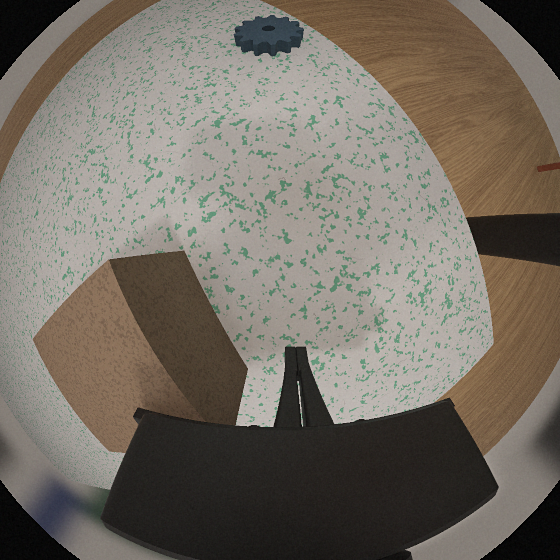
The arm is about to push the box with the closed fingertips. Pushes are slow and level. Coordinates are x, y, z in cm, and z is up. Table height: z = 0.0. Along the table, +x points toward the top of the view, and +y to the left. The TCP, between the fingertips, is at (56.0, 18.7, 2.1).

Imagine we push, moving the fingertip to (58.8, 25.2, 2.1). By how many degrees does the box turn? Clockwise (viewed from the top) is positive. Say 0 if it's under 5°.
-15
